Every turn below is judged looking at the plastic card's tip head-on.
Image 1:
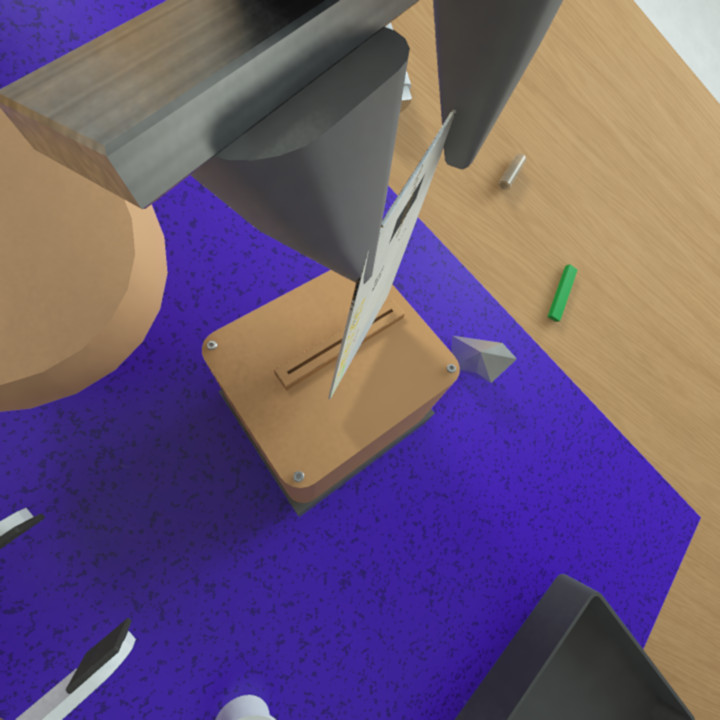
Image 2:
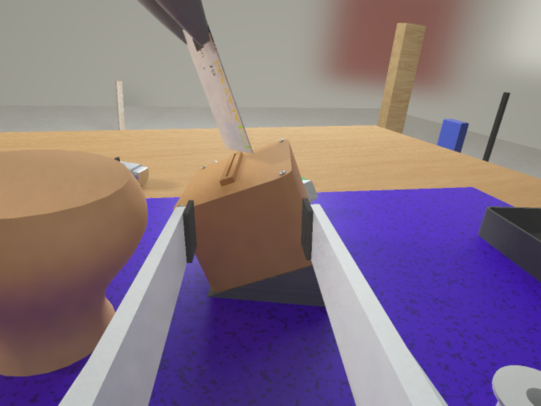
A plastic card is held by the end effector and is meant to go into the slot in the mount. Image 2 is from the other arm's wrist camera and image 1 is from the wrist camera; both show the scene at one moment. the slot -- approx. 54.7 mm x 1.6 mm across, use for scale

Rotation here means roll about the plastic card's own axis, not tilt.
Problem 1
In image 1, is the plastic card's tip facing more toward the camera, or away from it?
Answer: away
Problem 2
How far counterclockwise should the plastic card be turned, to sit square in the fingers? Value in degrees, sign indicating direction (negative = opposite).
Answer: 10
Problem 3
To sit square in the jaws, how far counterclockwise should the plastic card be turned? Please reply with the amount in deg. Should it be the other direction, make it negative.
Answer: 10
